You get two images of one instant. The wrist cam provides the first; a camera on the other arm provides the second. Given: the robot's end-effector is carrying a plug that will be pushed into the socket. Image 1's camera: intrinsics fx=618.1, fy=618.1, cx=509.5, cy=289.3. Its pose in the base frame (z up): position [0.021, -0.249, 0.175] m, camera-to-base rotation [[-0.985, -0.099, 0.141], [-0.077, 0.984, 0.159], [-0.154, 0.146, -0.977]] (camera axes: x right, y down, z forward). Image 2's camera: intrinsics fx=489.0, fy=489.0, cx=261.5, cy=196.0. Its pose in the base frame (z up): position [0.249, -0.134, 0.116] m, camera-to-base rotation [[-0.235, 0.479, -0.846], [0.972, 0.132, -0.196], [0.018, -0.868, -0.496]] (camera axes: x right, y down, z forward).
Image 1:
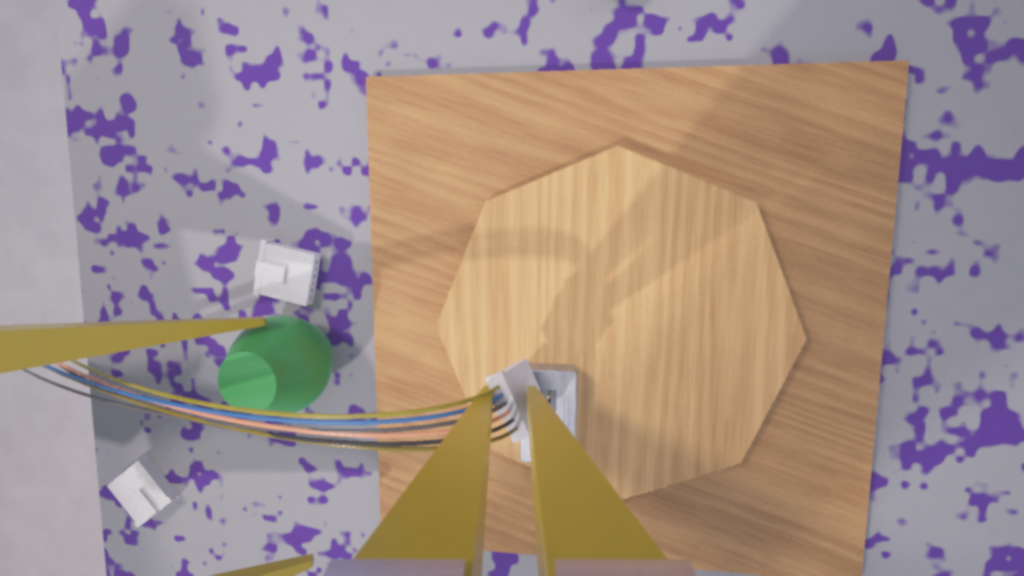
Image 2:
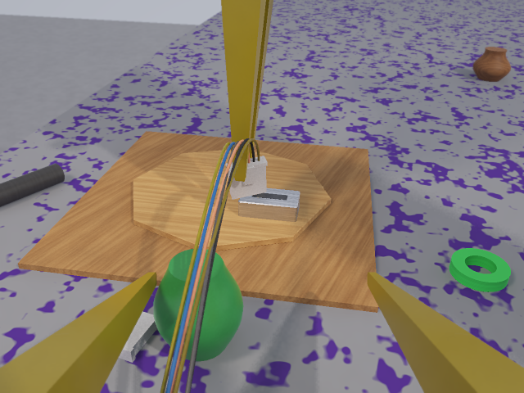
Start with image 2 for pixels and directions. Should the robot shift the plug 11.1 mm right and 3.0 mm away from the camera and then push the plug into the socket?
No. Tilt the plug's rear end 3 degrees right and 13 degrees away from the camera, pivoting on its leading end. Turn it 26 degrees clockwise, as seen from its rear end. Then make that move, and slide it straight in.
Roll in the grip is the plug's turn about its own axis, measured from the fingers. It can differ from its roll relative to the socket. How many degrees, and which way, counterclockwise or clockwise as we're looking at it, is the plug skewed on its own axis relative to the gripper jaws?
25 degrees counterclockwise
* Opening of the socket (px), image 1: (547, 417)
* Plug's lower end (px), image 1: (531, 388)
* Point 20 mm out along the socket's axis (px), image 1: (540, 442)
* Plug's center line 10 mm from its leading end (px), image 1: (519, 397)
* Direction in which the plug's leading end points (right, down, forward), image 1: [0.37, -0.13, 0.92]
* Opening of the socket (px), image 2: (269, 196)
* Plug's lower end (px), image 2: (248, 193)
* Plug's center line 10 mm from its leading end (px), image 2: (247, 178)
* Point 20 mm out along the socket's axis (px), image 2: (270, 161)
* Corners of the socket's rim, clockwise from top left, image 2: (253, 191), (287, 195), (286, 200), (251, 196)
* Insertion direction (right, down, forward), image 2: [-0.02, 0.87, 0.50]
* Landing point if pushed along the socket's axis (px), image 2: (248, 198)
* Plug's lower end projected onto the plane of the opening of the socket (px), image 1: (532, 384)
